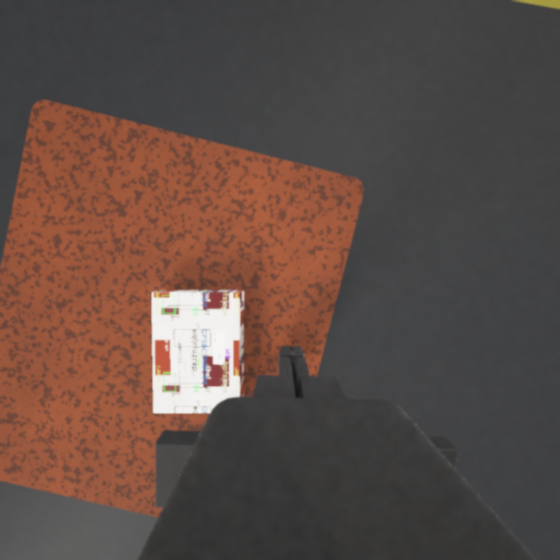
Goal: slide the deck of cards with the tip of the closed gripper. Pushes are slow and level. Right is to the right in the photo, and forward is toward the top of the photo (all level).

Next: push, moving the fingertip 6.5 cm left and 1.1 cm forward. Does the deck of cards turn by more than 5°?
No
